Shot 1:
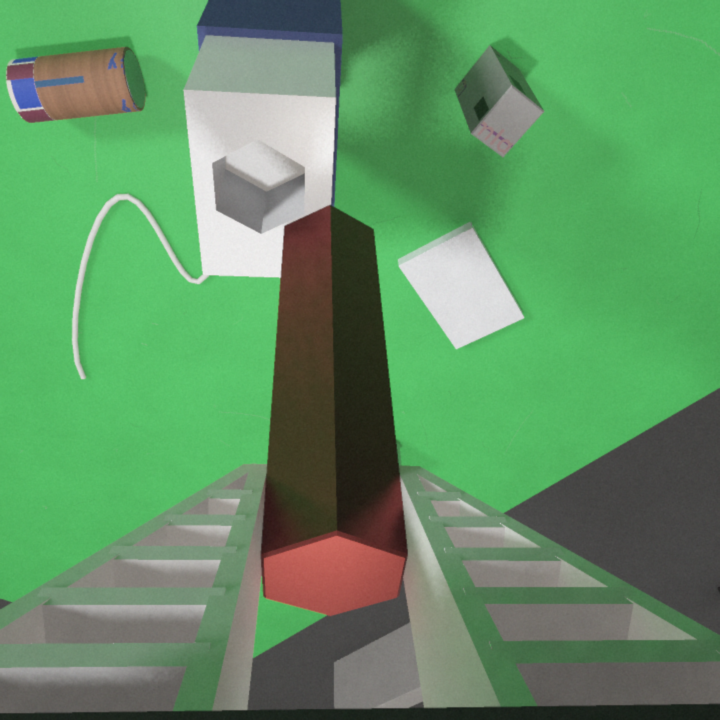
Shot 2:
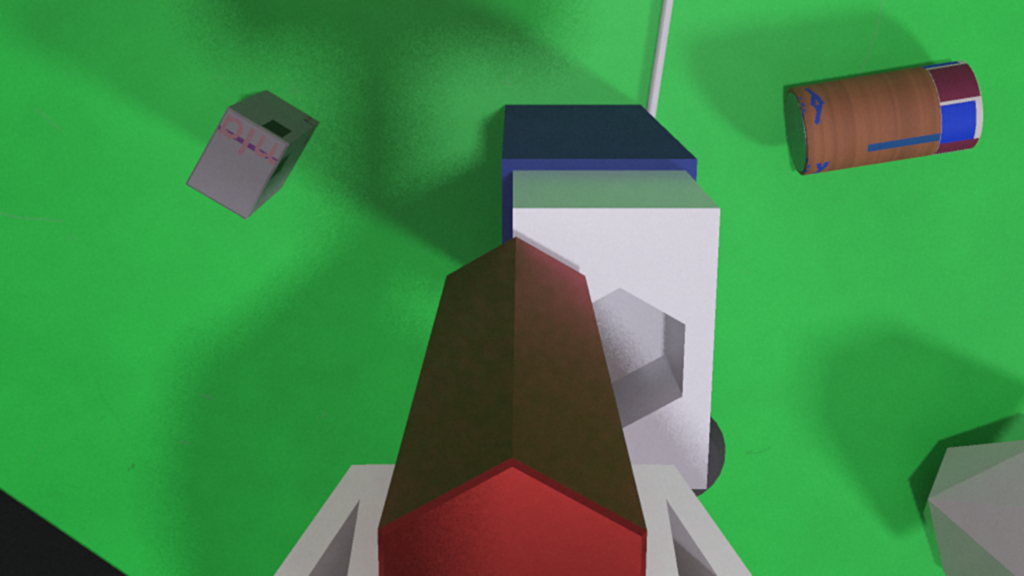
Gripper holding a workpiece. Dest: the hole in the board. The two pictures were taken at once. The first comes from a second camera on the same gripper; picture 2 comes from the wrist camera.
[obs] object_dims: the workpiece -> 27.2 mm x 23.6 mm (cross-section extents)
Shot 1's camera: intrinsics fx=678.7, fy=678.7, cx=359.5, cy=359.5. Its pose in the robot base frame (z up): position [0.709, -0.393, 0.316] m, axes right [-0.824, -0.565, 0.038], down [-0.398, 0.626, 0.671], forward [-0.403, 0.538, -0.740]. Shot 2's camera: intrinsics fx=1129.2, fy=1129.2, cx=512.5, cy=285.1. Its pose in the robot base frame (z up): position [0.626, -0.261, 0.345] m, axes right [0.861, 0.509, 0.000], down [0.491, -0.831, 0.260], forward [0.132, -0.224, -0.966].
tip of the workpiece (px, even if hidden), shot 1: [328, 248]
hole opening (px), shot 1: [259, 189]
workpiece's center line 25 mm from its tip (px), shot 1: [329, 306]
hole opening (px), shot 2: [618, 360]
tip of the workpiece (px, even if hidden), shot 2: [515, 313]
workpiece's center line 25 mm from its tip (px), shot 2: [515, 357]
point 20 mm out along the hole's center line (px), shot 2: [629, 400]
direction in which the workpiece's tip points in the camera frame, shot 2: [0.01, -0.24, 0.97]
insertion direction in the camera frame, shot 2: [0.00, -0.26, 0.97]
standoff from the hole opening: 9.1 mm
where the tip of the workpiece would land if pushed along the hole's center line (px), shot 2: [515, 299]
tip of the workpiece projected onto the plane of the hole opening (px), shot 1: [328, 230]
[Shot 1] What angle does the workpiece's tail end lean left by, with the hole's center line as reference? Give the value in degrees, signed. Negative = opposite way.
0
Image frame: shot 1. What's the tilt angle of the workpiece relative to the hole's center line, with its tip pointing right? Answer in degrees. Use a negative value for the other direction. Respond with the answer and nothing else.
0
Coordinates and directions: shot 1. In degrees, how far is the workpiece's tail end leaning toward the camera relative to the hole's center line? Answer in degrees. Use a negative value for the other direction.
-1
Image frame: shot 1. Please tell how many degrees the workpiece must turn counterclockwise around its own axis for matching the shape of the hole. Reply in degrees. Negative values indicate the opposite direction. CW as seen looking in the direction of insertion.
0
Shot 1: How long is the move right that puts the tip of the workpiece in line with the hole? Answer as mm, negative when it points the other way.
-19.3
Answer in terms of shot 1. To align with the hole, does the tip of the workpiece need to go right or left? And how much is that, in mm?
19.3 mm left
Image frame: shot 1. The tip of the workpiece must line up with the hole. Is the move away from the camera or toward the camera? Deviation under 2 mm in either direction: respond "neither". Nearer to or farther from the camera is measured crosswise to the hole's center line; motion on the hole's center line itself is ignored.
toward
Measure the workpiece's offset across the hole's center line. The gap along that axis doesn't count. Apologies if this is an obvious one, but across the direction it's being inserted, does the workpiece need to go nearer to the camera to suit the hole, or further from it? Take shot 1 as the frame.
nearer
